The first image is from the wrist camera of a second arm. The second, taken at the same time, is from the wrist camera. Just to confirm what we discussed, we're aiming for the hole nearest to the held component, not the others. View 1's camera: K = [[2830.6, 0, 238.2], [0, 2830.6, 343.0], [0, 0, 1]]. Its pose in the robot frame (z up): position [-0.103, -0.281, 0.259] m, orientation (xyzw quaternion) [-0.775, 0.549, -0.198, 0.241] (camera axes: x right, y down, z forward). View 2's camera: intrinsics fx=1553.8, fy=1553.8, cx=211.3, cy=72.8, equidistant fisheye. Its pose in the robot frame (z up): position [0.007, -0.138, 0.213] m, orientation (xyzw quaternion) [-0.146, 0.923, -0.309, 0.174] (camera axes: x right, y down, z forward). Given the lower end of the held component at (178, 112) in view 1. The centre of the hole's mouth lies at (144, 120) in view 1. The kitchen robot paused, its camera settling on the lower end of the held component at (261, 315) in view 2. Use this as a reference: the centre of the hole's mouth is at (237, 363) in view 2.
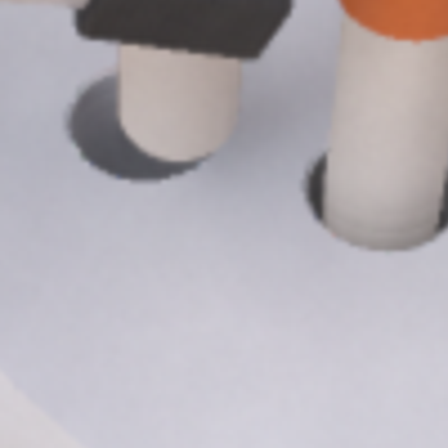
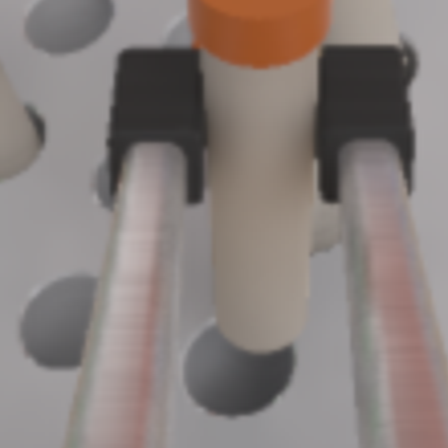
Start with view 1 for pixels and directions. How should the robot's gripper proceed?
Swing the held component's top 12 degrees away from the camera, pivoting on its tip. Shift the held component 4 mm left and 5 mm away from the camera. Then push it straight in.
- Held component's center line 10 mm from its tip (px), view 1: (181, 63)
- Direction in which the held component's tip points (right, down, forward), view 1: [-0.05, 0.42, 0.91]
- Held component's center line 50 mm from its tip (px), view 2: (260, 80)
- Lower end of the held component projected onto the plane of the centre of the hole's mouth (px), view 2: (271, 339)
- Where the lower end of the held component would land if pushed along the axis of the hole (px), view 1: (176, 154)
